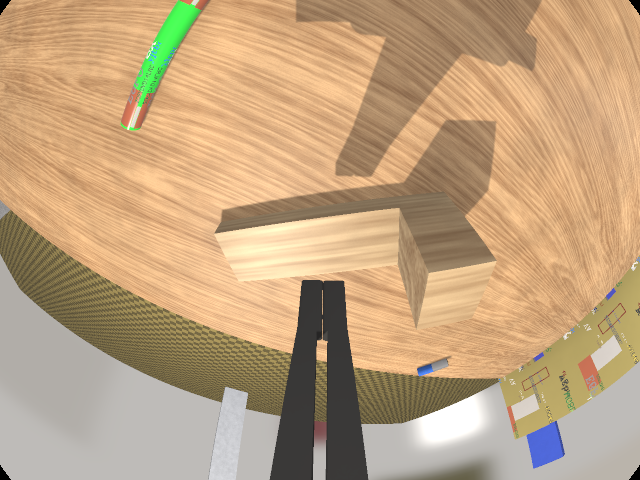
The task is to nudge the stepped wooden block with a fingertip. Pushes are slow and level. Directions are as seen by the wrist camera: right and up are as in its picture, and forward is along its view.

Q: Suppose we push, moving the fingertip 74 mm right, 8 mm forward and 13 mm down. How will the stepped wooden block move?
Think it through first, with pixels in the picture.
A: The push goes from [323, 285] to [442, 299].
In the picture, it goes mostly right.
The center of mass is at [379, 250]. Projected to the push's height, it's at [389, 288].
The push's line passes through the center of mass.
Pushing right, through the center of mass, slides it with almost no turn.
Answer: It slides along with almost no turn.
